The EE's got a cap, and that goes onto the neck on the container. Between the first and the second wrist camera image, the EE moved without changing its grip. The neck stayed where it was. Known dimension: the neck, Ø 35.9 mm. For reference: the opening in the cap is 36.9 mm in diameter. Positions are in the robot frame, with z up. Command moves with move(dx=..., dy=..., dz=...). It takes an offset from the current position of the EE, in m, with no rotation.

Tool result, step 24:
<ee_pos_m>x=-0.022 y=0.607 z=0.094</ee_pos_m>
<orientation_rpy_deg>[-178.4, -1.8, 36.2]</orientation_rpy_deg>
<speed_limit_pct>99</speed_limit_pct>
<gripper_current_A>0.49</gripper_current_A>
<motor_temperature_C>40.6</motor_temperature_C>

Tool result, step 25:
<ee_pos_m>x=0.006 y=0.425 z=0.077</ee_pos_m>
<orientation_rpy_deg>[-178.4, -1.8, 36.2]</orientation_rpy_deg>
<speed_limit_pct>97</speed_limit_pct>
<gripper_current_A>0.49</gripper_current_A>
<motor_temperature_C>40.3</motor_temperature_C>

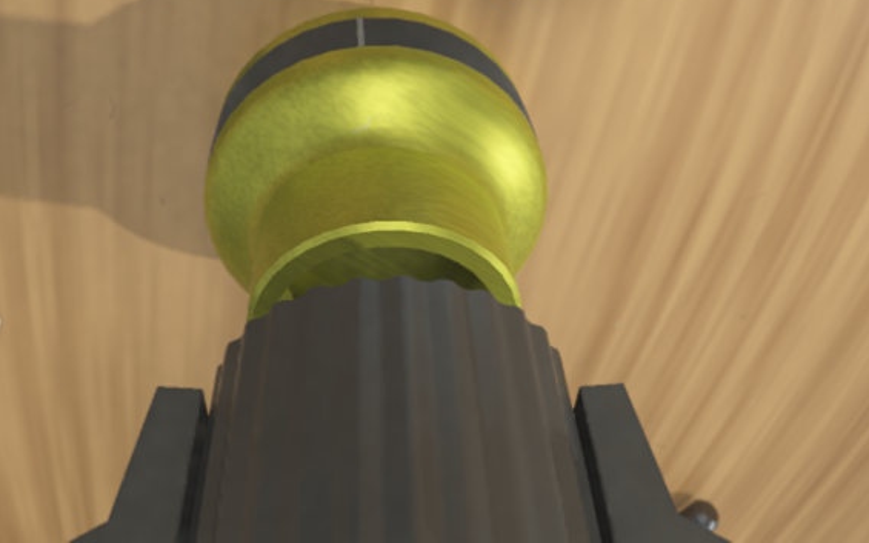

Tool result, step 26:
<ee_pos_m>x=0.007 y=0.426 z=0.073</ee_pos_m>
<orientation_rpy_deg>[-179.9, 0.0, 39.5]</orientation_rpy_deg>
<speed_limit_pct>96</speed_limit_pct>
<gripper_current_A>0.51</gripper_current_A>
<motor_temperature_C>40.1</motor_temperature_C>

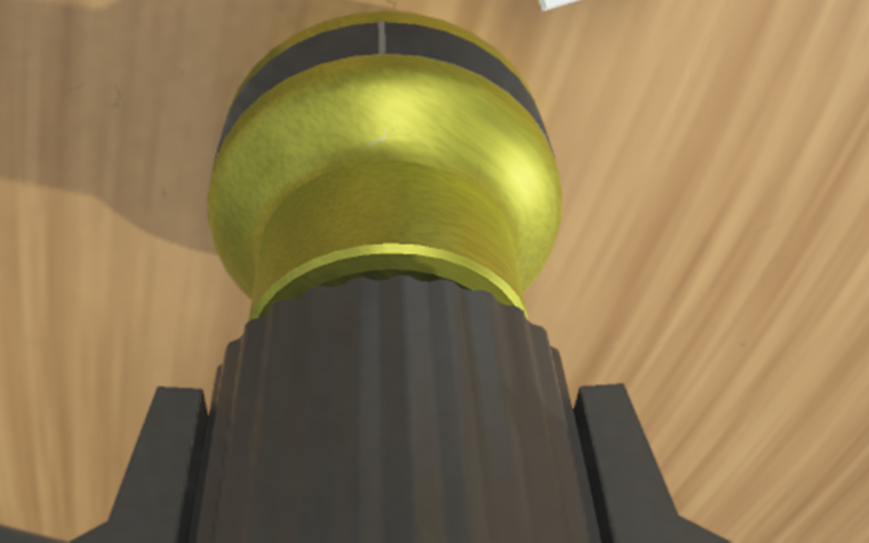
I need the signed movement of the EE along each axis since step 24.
x=0.029 y=-0.181 z=-0.021
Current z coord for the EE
0.073
